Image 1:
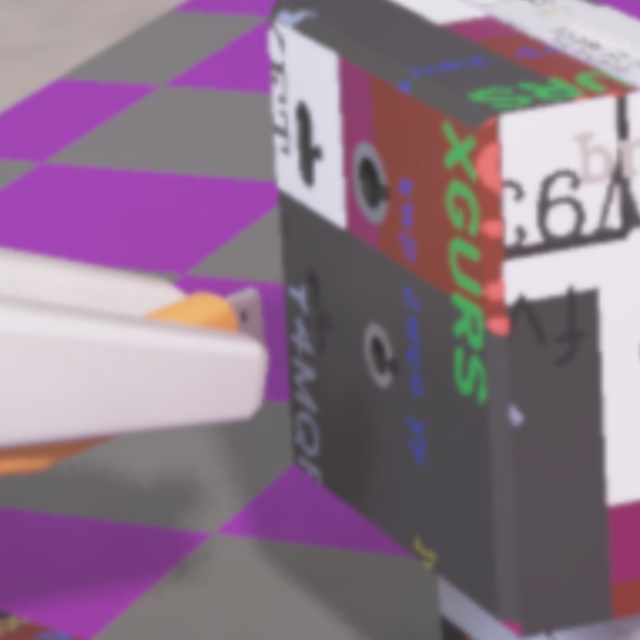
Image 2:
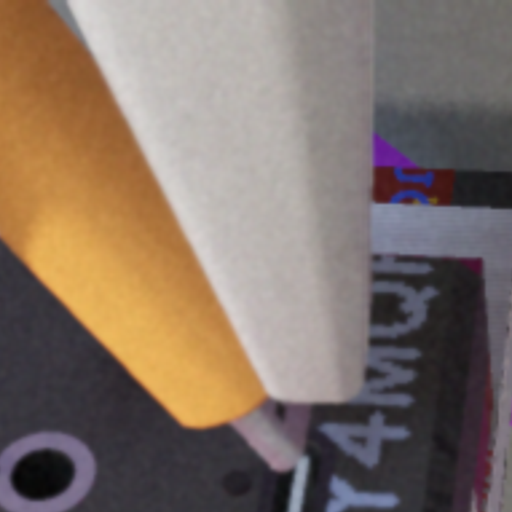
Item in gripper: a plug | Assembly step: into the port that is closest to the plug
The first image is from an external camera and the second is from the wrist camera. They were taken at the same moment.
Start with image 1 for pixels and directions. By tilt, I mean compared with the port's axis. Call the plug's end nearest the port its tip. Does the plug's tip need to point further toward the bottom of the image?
Yes
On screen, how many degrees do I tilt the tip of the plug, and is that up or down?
9°, down
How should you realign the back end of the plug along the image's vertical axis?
Tilt it up
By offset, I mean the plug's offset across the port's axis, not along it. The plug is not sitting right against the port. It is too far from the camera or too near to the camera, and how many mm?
Too far from the camera, by 1.0 mm.
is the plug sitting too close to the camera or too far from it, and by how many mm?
too far from the camera, 1.0 mm
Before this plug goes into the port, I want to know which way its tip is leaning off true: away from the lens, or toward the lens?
Away from the lens
